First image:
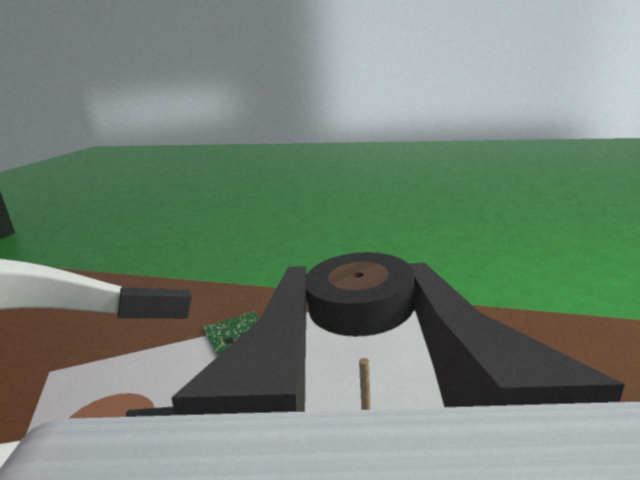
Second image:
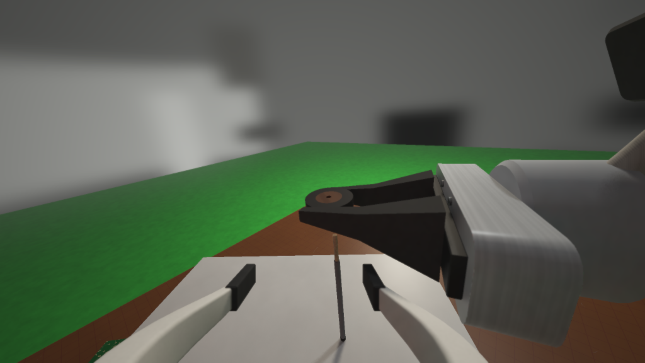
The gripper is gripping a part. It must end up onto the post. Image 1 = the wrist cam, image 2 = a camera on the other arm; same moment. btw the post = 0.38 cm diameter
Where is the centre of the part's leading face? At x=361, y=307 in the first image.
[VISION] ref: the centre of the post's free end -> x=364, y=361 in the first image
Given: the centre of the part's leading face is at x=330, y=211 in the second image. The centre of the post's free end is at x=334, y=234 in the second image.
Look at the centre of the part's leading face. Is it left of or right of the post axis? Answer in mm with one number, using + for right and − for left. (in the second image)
-2
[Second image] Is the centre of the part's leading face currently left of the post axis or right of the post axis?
left
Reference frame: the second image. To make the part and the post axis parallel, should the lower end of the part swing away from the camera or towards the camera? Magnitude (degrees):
2.6° towards
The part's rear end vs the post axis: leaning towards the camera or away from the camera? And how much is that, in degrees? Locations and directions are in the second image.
2.6° towards
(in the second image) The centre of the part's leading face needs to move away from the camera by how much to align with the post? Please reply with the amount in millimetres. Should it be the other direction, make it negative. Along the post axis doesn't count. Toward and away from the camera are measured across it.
-1
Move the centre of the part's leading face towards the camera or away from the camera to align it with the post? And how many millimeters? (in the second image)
1 mm towards
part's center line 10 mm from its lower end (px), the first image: x=358, y=282
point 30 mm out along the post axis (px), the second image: x=332, y=202
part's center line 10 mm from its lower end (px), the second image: x=329, y=200
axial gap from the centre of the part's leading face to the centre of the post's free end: 22 mm
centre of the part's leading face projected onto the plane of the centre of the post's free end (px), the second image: x=332, y=234
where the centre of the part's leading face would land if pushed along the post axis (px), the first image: x=363, y=357
